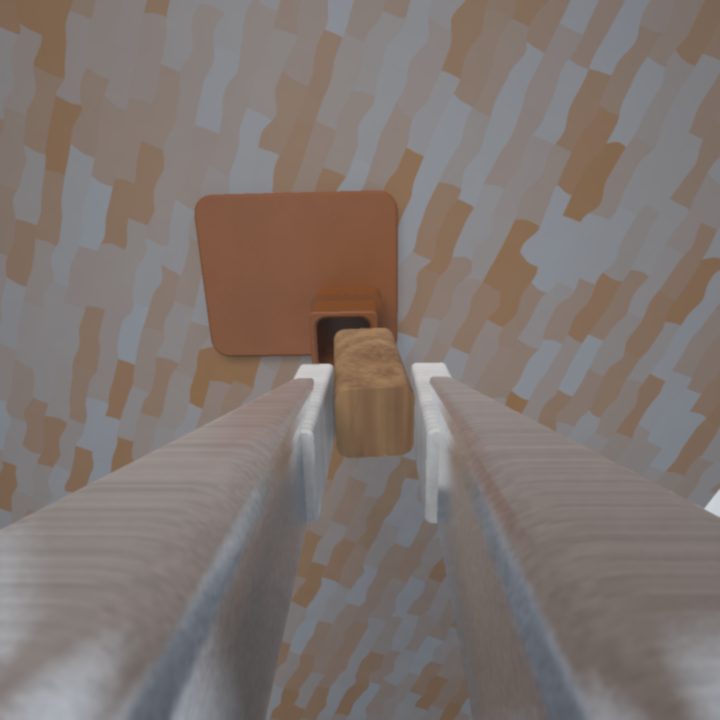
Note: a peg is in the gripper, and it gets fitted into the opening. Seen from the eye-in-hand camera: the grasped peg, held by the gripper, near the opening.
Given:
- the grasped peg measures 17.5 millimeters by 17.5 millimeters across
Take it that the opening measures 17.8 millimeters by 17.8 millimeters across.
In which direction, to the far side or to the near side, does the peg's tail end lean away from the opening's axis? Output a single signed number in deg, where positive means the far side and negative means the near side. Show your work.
If it were straight, the peg would be seen about 18° from end-on
It's seen about 23° from end-on
Its tail end leans 23 - 18 = 5° to the far side, so its tip points to the near side
So: 5
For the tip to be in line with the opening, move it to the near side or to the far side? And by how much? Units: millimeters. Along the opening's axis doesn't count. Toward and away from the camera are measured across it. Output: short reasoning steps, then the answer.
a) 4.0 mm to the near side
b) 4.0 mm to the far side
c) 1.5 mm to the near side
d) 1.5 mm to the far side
Tip at (364, 356), opening at (343, 344)
Gap along the axis ≈ 13.7 mm
Pushed straight in, it lands at (364, 343)
Its miss has a component of 4.3 px to the near side
Scale that way ≈ 2.91 px/mm
Offset = 4.3 / 2.91 = 1.5 mm
So: d
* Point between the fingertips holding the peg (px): (372, 398)
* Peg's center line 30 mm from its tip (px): (372, 405)
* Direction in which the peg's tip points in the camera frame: [-0.06, -0.40, 0.92]
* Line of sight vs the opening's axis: 17°
